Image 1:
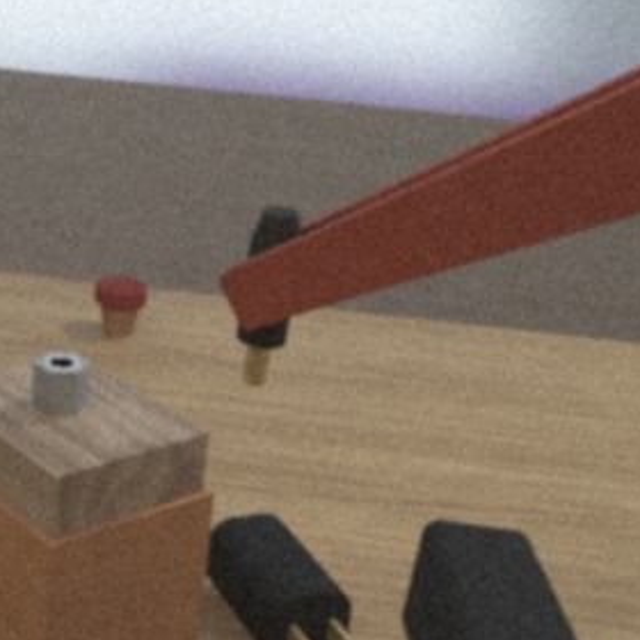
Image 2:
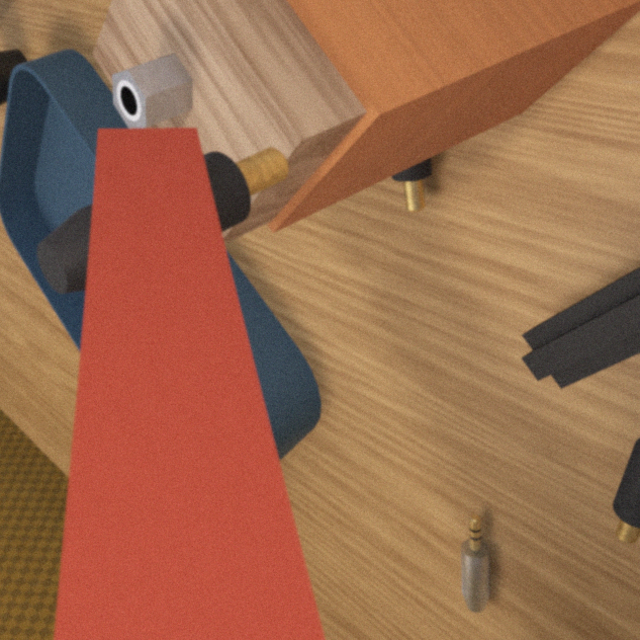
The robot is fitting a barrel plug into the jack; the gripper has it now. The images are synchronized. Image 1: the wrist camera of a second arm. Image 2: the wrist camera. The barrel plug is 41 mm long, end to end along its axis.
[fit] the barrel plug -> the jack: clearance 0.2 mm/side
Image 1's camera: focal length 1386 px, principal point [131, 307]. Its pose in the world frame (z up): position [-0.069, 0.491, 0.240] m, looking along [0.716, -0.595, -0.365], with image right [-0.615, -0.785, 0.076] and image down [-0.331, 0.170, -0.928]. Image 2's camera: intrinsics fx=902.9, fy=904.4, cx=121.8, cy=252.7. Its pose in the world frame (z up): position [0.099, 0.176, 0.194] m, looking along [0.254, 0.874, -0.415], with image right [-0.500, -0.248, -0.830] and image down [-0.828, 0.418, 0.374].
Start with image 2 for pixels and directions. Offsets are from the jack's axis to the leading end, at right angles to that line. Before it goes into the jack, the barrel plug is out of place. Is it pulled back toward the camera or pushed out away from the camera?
Pulled back
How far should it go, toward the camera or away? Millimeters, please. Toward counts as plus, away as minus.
-40.2 mm
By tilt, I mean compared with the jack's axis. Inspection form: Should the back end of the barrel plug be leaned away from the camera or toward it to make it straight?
The back end should be leaned 2° away from the camera.
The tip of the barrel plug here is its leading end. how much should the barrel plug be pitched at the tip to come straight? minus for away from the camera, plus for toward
+2°
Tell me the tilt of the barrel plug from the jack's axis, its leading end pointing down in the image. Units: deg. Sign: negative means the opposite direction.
-1
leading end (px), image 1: [253, 383]
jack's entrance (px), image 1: [61, 362]
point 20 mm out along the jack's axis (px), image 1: [66, 281]
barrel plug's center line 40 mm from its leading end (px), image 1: [280, 216]
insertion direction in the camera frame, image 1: [-0.08, 0.93, 0.36]
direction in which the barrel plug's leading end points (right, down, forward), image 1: [-0.11, 0.92, 0.37]
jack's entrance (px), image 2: [128, 100]
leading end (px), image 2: [279, 162]
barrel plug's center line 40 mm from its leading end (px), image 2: [59, 264]
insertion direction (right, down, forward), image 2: [0.83, -0.37, 0.41]
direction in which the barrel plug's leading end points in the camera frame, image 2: [0.81, -0.38, 0.45]
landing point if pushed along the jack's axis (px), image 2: [286, 159]
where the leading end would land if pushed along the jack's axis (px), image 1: [253, 389]
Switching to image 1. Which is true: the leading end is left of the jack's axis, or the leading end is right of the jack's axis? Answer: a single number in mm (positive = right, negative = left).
+44.2
